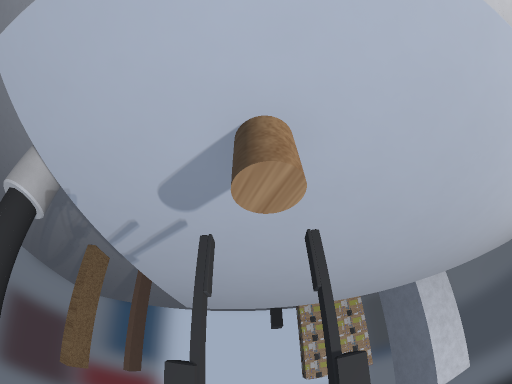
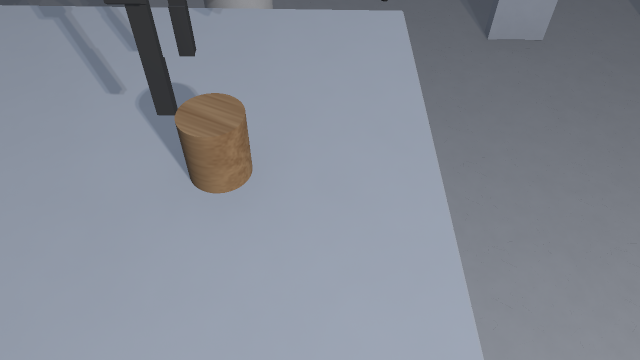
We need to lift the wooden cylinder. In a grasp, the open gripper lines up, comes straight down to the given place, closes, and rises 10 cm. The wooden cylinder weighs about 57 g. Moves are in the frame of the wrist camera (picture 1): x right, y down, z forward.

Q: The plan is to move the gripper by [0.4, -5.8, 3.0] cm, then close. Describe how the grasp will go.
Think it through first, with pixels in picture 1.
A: Open fingertips: [226, 154] and [301, 151]
Their height above the table: 1.3 cm
Way in: clear.
The fingers overlap it by 4.1 cm from their tips.
Width at the pads: 4.6 cm
Once gripped, the pads press on it head-on.
Weight: about 57 g
Center of mass: [266, 162], 0.2 cm horizontally from the middle of where it's gripped
The pads can hold that.
Answer: It's held firmly, and lifts cleanly.
